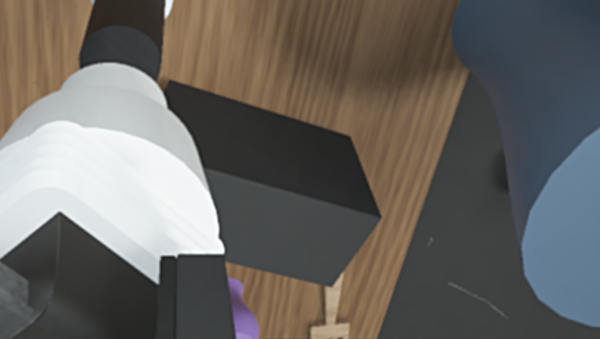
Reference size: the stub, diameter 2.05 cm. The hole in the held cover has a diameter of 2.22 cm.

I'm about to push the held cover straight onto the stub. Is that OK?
Yes. It's lined up and straight, so guide it straight on.

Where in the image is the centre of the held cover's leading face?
(111,111)

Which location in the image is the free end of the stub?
(120,62)

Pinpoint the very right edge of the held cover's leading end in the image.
(166,120)

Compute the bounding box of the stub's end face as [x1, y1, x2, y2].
[78, 25, 161, 97]

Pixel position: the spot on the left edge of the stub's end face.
(78,55)

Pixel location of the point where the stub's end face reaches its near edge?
(126,26)

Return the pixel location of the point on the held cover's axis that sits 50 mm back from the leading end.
(83,273)

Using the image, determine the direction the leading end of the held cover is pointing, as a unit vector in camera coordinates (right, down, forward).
[-0.04, -0.48, 0.87]

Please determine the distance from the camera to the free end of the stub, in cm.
18.9 cm

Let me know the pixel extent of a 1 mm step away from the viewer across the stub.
3.5

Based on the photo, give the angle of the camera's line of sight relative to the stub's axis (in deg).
28.9°

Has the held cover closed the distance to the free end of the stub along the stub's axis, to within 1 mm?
no

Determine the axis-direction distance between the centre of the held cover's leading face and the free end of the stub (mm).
22.6 mm

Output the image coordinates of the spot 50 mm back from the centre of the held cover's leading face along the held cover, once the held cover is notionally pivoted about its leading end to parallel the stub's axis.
(83,273)

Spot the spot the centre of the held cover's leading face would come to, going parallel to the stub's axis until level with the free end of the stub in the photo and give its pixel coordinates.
(120,62)

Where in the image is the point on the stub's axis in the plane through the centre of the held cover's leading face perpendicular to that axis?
(111,111)
